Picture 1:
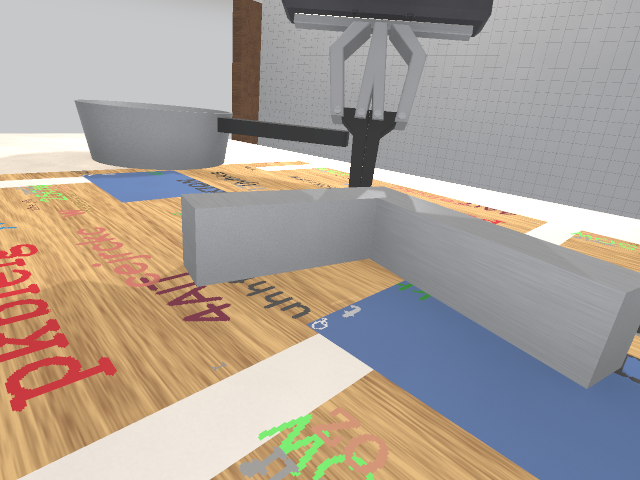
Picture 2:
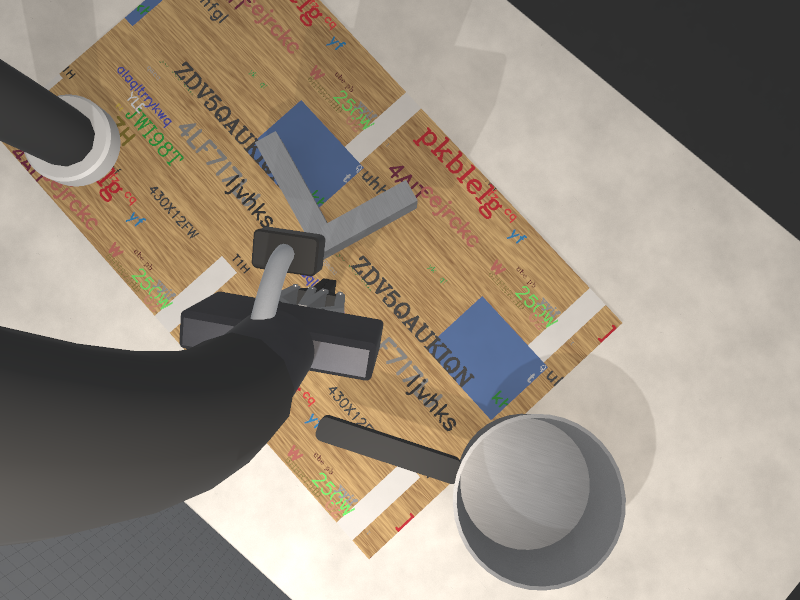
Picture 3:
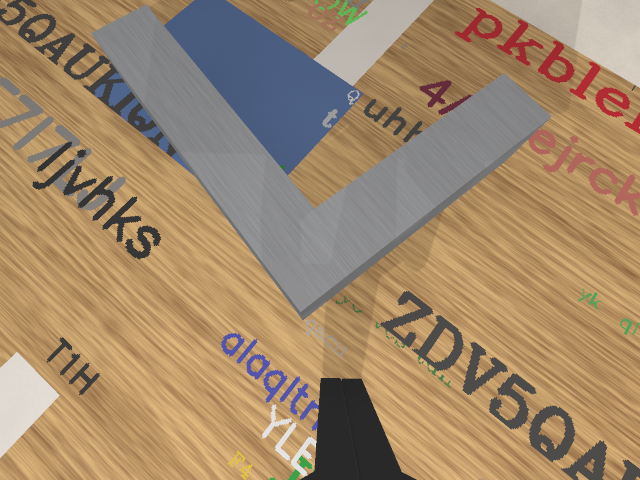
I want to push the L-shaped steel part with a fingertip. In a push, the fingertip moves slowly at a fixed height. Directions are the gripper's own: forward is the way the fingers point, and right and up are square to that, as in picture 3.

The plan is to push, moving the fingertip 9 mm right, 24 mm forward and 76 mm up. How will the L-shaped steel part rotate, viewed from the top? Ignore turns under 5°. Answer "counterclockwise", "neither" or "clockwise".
counterclockwise

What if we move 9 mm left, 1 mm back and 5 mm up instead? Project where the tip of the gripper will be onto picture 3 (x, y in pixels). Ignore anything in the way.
(313, 388)

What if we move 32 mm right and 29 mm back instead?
(481, 461)
